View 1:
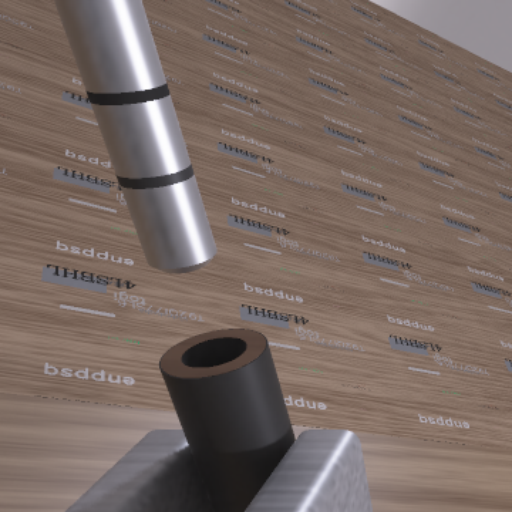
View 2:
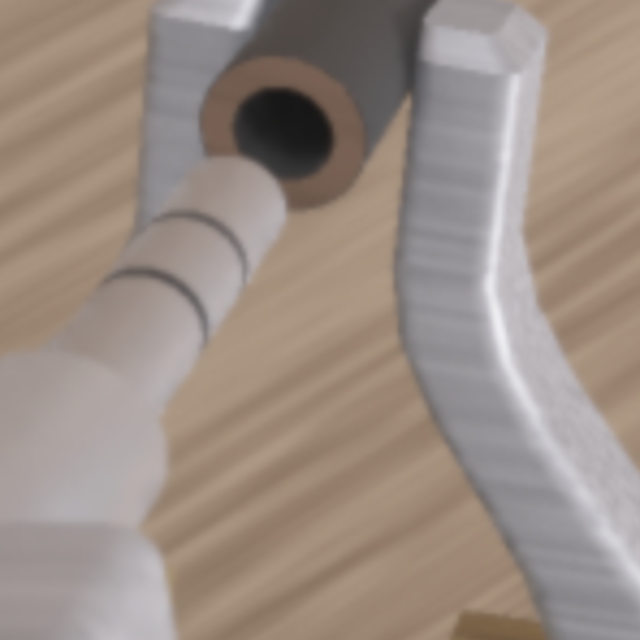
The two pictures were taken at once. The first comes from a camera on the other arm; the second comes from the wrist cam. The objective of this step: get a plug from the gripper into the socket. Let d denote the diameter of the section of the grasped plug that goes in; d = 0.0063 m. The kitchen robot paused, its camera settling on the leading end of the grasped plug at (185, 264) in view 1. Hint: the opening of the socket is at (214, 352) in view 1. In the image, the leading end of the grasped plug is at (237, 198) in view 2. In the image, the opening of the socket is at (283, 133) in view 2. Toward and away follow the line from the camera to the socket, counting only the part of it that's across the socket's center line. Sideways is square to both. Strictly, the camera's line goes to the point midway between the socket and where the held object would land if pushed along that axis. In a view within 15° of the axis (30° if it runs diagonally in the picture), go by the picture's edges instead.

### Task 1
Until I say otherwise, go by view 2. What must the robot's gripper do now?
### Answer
It's lined up and straight, so slide it straight in.
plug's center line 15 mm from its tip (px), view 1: (136, 114)
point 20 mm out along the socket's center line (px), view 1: (155, 171)
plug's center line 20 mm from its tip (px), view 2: (127, 350)
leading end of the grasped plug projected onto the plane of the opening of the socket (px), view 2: (283, 133)
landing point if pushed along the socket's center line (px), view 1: (214, 352)
